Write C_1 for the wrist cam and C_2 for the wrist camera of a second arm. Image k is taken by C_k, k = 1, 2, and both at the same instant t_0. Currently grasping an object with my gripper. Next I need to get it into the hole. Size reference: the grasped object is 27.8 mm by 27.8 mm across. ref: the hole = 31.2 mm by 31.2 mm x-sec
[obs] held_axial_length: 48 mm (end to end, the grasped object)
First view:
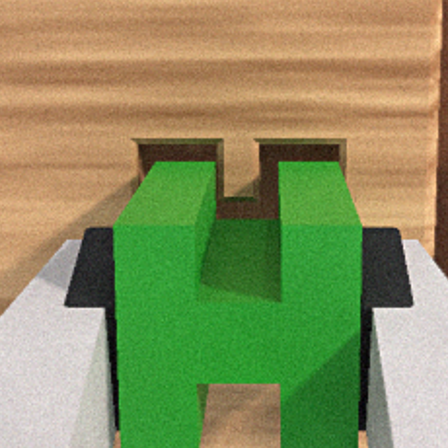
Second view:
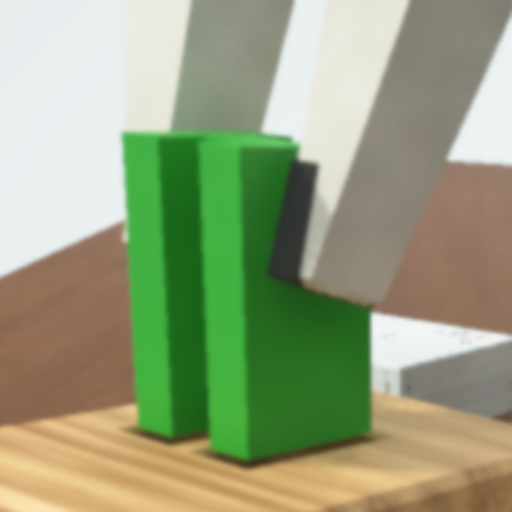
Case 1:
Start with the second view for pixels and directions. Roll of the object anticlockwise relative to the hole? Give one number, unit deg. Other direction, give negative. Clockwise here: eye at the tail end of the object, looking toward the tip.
0.0

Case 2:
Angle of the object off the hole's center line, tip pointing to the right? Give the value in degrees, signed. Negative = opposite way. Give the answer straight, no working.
0.0

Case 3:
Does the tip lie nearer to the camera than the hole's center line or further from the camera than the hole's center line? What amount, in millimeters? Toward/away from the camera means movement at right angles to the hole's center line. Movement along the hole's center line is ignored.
further, 2 mm

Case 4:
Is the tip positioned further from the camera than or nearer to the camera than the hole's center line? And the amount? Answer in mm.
further, 2 mm
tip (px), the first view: (247, 249)
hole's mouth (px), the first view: (238, 244)
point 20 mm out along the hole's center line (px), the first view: (234, 275)
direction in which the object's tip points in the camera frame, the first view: [0.00, -0.23, 0.97]
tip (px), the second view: (256, 429)
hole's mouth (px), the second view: (257, 433)
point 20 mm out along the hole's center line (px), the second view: (254, 316)
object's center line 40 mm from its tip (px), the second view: (250, 190)
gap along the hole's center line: 0 mm
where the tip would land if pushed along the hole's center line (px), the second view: (256, 430)
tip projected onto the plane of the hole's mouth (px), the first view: (247, 249)
